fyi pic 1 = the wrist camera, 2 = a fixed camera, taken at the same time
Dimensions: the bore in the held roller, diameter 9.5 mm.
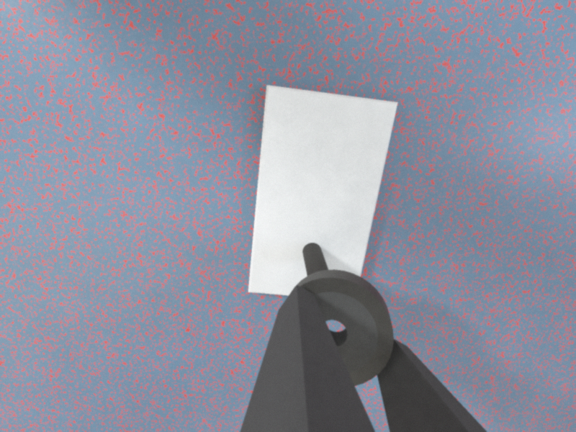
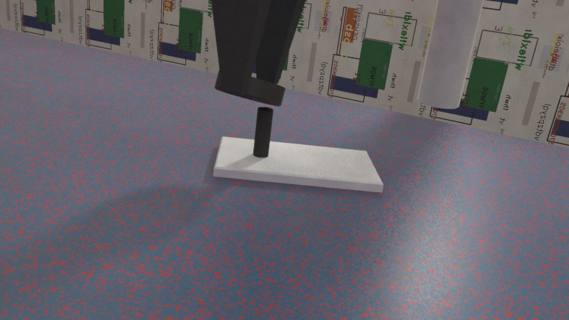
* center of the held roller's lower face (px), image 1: (335, 319)
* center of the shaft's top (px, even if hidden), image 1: (320, 282)
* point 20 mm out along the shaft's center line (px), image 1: (329, 314)
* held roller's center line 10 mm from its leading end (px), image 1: (333, 332)
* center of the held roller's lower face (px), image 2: (247, 97)
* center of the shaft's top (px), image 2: (265, 109)
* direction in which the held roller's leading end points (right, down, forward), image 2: [-0.26, 0.97, 0.05]
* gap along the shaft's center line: 7.2 mm
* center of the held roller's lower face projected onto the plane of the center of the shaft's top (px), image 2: (246, 110)
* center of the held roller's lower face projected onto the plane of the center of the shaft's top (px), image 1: (332, 308)
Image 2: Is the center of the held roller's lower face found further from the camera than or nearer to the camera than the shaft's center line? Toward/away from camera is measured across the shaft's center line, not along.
nearer
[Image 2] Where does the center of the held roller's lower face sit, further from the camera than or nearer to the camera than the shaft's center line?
nearer
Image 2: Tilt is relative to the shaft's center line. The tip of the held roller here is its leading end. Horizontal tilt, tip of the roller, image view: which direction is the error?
Left
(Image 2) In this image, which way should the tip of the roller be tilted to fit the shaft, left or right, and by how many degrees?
Right, 8.8 degrees
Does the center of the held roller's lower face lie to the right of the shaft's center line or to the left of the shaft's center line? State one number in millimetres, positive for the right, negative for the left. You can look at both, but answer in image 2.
-10.9
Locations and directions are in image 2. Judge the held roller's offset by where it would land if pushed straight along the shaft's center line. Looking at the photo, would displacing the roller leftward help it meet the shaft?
No
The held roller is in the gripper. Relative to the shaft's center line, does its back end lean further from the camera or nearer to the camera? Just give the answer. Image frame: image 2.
further
